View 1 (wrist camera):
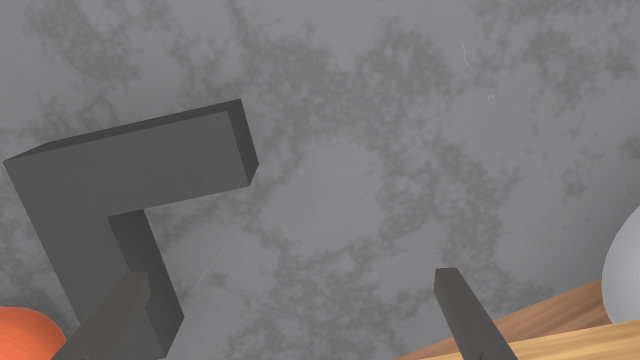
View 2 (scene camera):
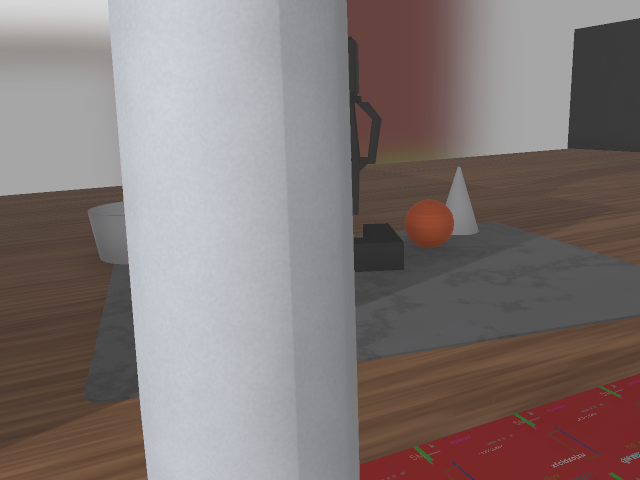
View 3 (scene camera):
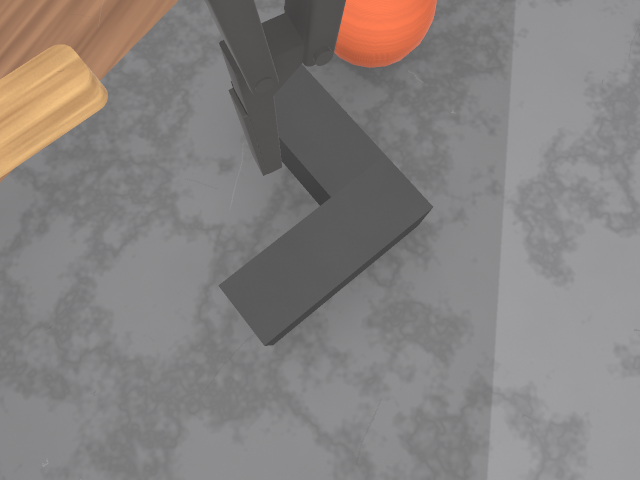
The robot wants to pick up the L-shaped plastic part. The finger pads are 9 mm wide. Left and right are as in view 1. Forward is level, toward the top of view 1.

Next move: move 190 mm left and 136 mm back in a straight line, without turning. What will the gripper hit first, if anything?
The ball
